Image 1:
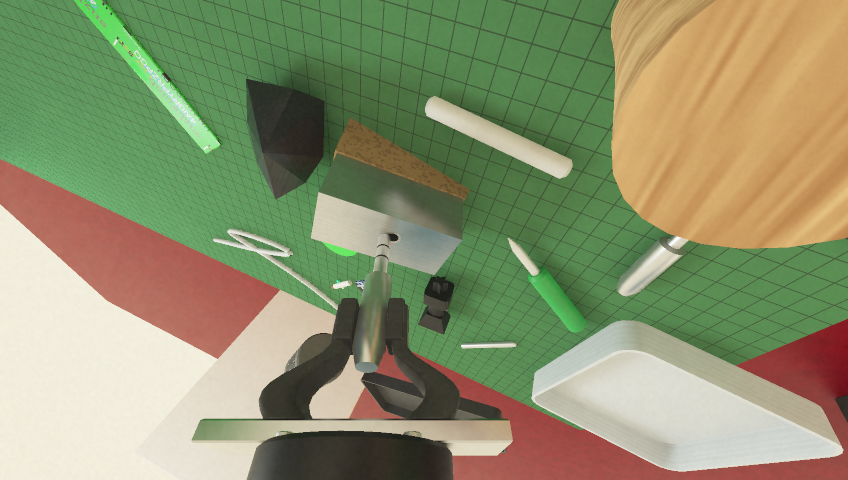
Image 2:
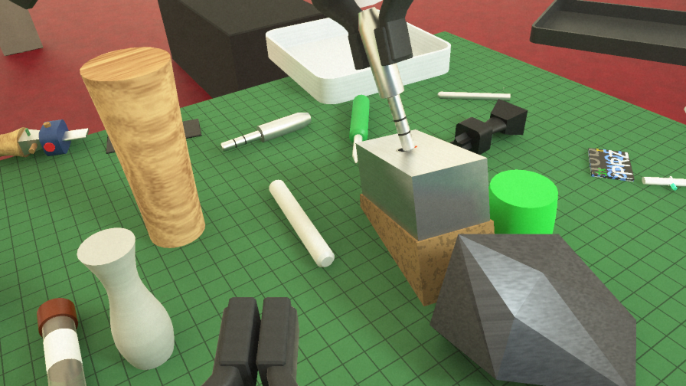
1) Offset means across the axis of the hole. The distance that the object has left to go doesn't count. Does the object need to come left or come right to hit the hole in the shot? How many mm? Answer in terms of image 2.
Left, 2 mm
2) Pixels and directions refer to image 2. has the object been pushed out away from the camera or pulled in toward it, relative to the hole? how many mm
pulled in toward the camera, 3 mm
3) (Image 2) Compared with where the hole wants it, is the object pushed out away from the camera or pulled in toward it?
Pulled in
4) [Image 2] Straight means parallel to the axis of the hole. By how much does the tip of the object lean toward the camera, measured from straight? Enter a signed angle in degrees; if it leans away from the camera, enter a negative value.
-3°
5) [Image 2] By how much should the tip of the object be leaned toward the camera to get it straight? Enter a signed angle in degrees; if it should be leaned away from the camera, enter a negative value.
3°
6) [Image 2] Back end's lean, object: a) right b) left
b
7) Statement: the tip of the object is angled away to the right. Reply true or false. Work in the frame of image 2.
true
